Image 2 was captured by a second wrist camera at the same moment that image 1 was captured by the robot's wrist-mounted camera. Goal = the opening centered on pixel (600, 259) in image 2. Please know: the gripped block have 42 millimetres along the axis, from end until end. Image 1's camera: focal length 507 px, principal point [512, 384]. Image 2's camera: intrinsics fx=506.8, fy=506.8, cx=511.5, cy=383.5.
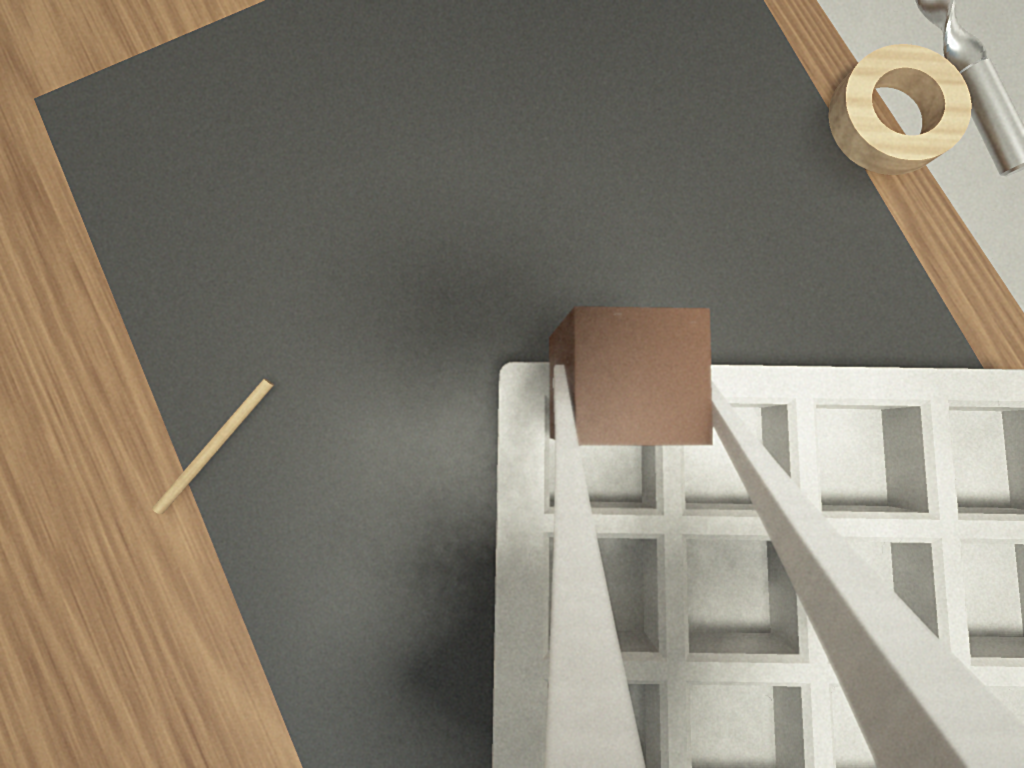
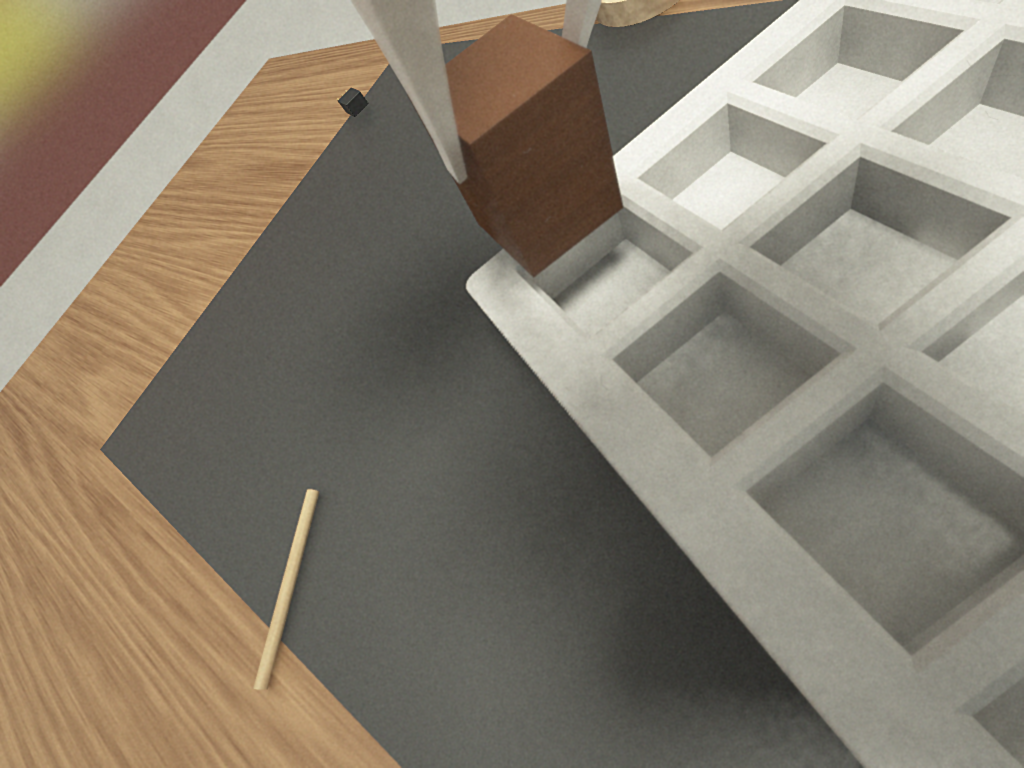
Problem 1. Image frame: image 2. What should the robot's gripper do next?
Tilt the gripped block's tail end 4° to the left, pivoting on its leading end. Shift the gripped block 8.3 mm to the right and 18.3 mm nearer to the camera. Then push it straight in.
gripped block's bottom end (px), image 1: [599, 387]
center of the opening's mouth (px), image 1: [603, 454]
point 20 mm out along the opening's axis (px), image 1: [616, 455]
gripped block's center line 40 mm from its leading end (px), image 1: [640, 376]
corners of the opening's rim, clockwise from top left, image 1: [550, 399], [656, 401], [658, 509], [549, 507]
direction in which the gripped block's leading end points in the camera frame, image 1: [-0.06, 0.07, 1.00]
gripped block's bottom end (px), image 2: [546, 216]
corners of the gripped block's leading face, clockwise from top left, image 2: [478, 224], [558, 162], [623, 207], [533, 278]
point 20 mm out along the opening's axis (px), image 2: [577, 204]
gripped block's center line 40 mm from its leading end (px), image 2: [495, 83]
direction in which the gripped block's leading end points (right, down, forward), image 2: [0.33, 0.45, 0.83]
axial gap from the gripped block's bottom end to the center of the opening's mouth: 5.8 mm
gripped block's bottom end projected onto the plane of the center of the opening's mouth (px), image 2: [553, 230]
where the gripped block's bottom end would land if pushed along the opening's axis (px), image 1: [596, 389]

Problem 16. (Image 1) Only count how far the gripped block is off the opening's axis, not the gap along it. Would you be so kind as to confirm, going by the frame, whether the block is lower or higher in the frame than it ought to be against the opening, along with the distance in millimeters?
Higher, 20.0 mm

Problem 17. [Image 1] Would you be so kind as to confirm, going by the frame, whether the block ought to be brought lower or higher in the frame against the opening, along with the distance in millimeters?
Lower, 20.0 mm

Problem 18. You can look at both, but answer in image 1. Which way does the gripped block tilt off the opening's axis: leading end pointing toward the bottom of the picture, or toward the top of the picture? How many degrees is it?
up, 3°
